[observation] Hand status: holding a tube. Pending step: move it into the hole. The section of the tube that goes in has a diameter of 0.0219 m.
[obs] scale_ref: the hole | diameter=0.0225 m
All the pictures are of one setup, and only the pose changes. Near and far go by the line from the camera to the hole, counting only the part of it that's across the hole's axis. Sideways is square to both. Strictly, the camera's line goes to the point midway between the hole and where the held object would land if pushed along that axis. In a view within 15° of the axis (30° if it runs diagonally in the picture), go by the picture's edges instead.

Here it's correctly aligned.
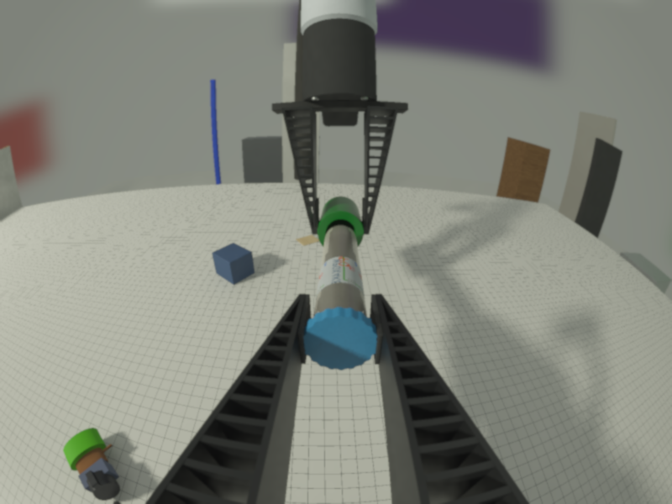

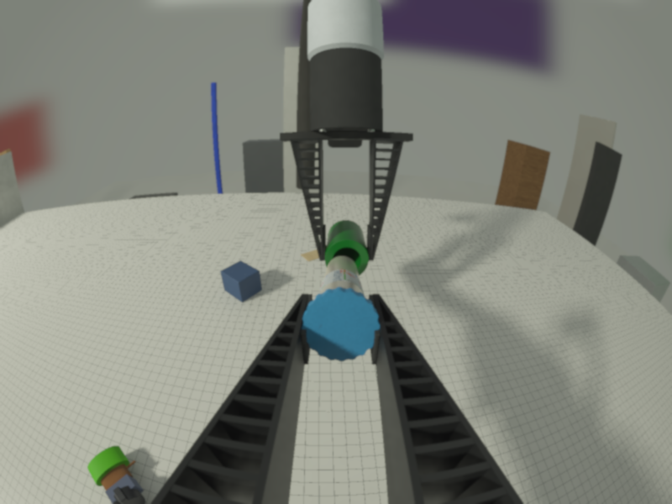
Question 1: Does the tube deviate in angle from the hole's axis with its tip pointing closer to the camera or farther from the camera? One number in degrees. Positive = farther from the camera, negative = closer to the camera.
16
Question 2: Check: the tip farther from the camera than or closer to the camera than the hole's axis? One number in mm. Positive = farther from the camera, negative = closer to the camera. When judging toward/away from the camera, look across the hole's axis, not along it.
-0.4
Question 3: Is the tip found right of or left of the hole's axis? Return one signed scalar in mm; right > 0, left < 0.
-3.9
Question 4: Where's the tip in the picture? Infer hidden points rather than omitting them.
(341, 270)
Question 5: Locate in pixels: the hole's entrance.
(346, 260)
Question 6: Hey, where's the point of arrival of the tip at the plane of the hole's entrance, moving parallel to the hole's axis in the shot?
(341, 260)
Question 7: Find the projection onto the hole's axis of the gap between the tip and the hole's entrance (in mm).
18.3

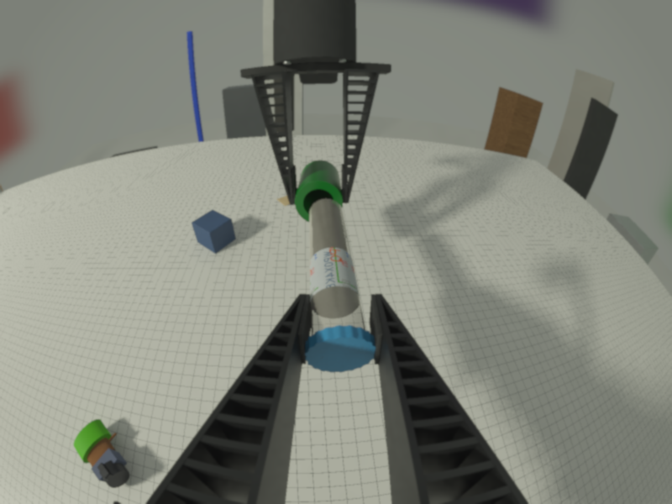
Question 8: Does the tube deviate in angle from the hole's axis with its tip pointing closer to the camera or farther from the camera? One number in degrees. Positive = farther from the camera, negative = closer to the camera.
-3
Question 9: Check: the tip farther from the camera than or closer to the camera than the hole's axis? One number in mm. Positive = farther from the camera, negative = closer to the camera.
-1.0
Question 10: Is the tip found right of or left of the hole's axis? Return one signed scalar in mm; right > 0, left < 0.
5.1
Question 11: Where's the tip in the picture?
(326, 212)
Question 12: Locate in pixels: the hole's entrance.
(318, 203)
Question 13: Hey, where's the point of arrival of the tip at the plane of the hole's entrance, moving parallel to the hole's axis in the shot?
(325, 202)
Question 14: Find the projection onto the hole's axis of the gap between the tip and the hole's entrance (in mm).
16.2

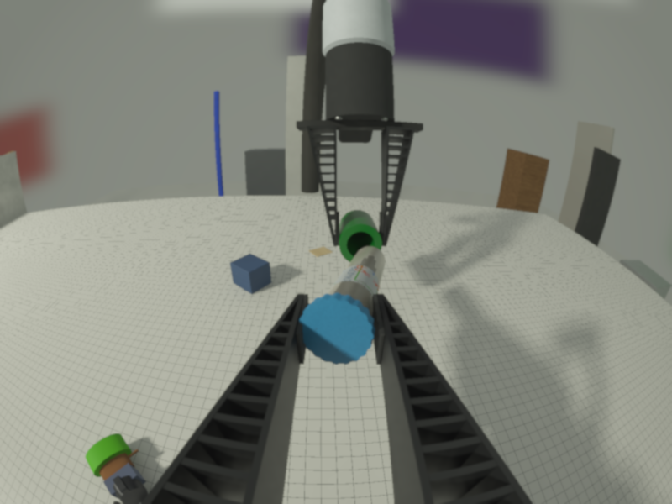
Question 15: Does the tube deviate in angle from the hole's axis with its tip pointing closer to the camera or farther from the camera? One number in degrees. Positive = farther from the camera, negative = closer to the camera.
11
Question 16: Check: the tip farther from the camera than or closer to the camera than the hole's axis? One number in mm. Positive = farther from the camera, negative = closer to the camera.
4.0
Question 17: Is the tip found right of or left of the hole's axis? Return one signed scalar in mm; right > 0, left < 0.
4.2
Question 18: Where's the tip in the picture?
(370, 261)
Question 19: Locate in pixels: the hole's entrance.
(360, 245)
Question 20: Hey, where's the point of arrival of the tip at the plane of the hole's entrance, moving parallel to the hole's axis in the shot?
(366, 248)
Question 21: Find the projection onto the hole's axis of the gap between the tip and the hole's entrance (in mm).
26.0

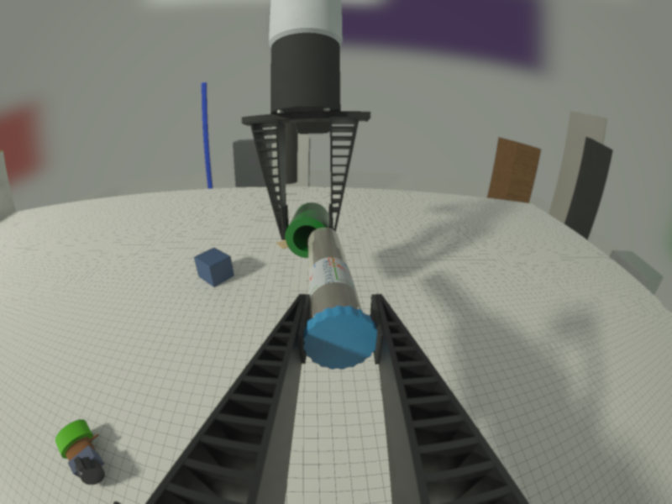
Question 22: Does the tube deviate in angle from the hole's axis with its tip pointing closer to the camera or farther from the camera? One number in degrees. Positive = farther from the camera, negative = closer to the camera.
2
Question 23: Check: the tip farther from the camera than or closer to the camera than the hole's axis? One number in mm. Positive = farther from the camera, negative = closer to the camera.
-8.4
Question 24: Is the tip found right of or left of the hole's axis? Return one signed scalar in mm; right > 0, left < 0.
12.9
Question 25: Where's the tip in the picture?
(324, 241)
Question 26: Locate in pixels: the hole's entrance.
(306, 238)
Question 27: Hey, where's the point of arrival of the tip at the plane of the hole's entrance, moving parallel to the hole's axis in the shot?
(324, 231)
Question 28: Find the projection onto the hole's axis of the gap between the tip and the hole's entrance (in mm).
22.5

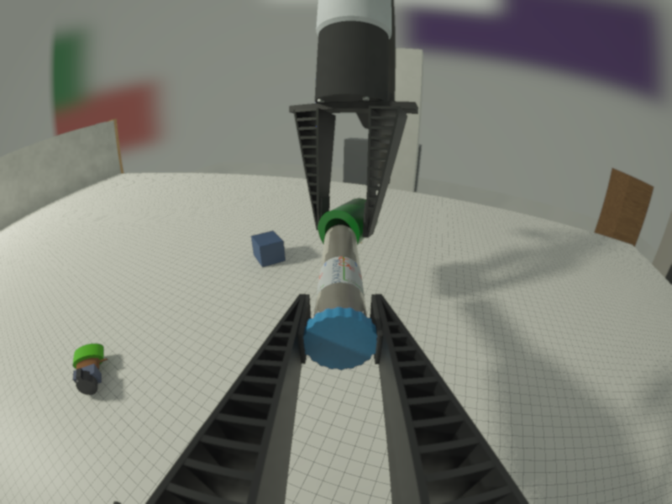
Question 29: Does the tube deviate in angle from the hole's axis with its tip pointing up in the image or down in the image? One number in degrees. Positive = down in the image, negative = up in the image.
-1
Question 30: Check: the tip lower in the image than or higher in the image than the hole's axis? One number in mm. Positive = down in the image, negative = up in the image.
0.2
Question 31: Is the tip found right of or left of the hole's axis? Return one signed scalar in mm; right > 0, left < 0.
7.8
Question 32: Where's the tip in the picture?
(340, 239)
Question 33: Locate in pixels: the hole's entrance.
(338, 232)
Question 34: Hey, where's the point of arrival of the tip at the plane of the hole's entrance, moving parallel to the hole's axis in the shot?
(347, 234)
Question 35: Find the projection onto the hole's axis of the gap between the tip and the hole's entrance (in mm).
14.0

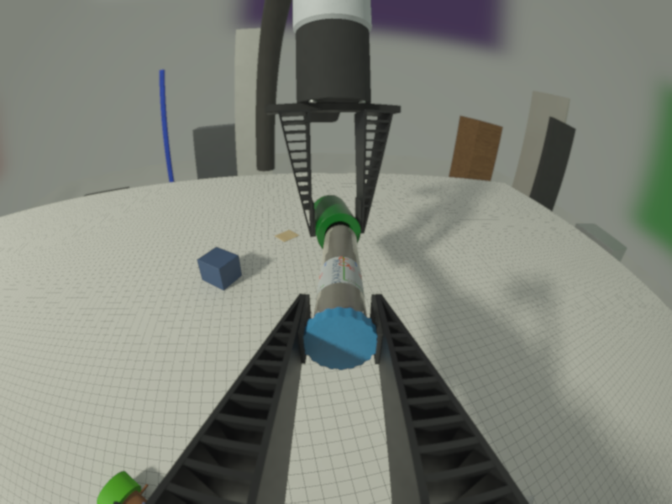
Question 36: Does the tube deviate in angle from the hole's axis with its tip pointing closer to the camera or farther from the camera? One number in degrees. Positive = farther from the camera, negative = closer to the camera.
8
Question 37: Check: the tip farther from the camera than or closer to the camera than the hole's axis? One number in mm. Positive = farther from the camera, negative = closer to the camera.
-4.3
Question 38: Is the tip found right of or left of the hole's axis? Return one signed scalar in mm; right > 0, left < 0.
-0.6
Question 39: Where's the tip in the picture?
(340, 239)
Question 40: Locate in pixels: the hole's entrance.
(339, 234)
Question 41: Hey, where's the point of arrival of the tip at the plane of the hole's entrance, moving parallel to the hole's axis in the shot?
(336, 230)
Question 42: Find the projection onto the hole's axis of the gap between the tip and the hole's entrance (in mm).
17.7

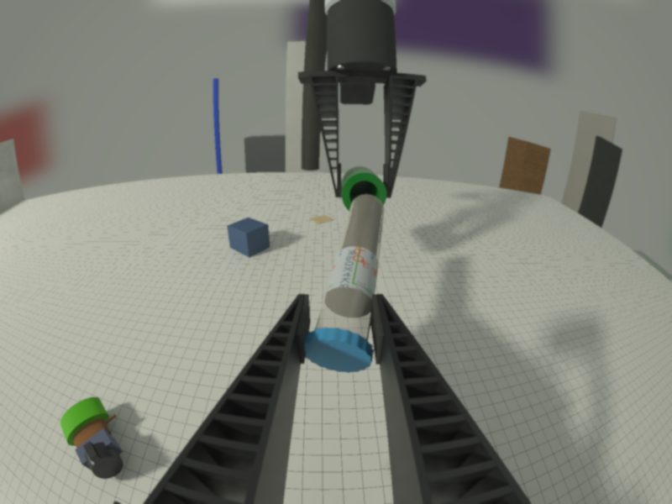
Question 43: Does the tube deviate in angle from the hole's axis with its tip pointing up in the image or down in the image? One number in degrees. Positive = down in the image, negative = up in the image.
-18
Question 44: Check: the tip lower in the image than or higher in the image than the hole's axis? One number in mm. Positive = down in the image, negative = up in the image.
2.8
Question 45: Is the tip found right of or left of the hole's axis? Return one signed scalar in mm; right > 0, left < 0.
-0.2
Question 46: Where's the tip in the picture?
(367, 208)
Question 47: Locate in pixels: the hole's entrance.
(364, 195)
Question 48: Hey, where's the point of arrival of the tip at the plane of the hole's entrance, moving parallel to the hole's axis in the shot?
(363, 198)
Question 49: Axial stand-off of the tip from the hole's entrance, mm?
Hard to tell from nearly end-on: probably 26 to 48 mm. A look from the side would help.
